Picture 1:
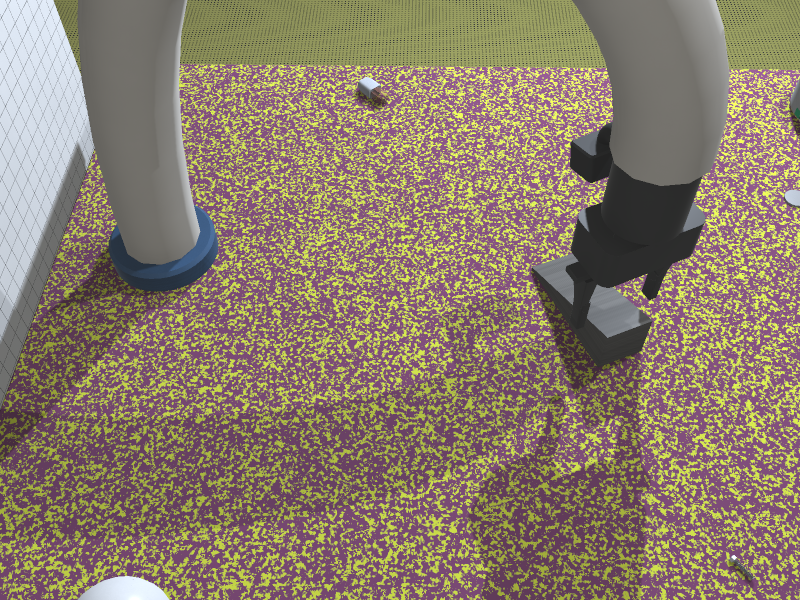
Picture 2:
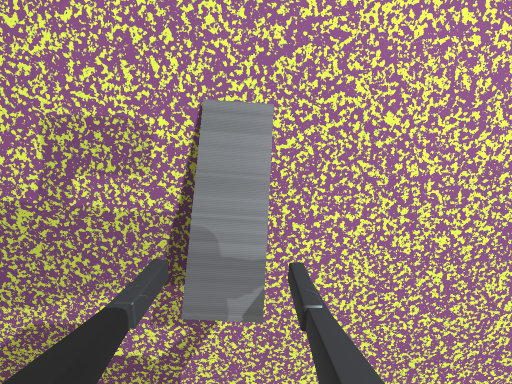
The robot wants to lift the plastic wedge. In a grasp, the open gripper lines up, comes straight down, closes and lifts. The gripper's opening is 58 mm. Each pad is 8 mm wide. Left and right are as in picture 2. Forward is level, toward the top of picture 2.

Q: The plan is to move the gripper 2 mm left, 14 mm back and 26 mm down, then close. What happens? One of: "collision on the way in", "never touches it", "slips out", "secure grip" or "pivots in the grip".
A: secure grip

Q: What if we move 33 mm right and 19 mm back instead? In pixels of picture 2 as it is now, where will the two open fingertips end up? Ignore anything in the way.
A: [238, 302] and [352, 304]
